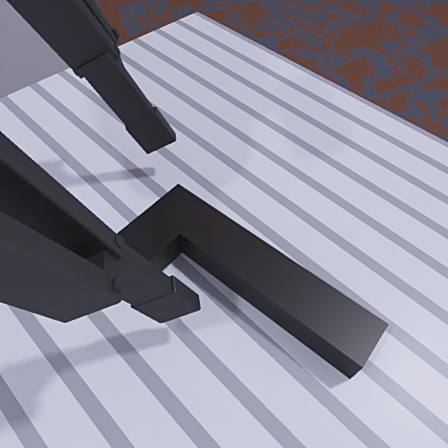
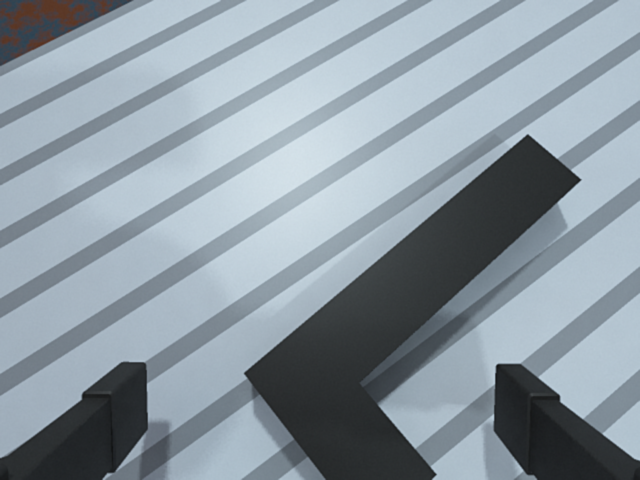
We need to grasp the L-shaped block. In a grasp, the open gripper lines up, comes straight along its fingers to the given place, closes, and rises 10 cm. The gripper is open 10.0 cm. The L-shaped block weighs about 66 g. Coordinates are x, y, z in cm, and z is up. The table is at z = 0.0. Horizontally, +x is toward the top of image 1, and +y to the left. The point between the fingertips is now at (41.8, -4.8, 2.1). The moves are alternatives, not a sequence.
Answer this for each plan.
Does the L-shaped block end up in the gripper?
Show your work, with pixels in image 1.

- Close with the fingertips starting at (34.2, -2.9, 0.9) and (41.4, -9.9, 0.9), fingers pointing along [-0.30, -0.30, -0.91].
Open fingertips: (112, 369) and (264, 235)
Their height above the table: 0.9 cm
Way in: clear.
The fingers overlap it by 1.4 cm from their tips.
Width at the pads: 2.4 cm
Once gripped, the pads press on it head-on.
Weight: about 66 g
Center of mass: (231, 266)
The pads can hold that.
Answer: Yes

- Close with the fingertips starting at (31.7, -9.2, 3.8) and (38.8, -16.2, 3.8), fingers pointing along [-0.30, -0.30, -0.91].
Open fingertips: (272, 424) and (415, 248)
Their height above the table: 3.8 cm
Way in: clear.
Between the pads: nothing. They close 1.7 cm short of it.
Answer: No

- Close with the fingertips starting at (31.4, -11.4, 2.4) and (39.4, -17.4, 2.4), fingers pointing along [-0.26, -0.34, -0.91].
Open fingertips: (327, 439) and (425, 253)
Their height above the table: 2.4 cm
Way in: clear.
Between the pads: nothing. They close 0.2 cm short of it.
Answer: No

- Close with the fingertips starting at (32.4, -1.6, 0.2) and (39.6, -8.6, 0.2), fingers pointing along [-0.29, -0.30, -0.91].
Open fingertips: (77, 418) and (240, 270)
Their height above the table: 0.2 cm
Way in: a finger hits the L-shaped block at (217, 231).
Answer: No

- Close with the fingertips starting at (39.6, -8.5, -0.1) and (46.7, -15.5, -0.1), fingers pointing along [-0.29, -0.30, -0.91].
Open fingertips: (238, 273) and (342, 178)
Their height above the table: -0.1 cm
Way in: a finger hits the L-shaped block at (211, 233).
Answer: No
